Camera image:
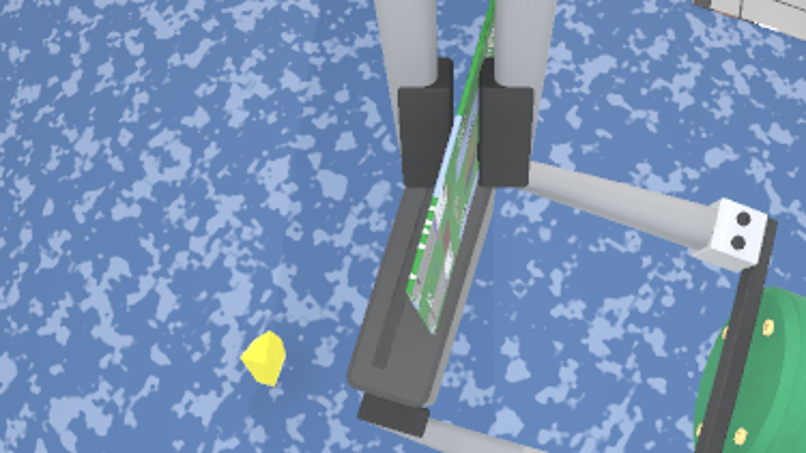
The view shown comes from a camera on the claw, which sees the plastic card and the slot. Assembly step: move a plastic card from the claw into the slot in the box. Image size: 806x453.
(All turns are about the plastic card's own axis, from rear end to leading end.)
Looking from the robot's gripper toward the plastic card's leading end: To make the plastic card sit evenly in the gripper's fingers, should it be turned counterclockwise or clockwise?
counterclockwise

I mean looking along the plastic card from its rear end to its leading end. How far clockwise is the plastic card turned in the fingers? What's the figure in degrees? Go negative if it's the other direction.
15

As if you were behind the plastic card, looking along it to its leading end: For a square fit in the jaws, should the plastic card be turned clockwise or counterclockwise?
counterclockwise
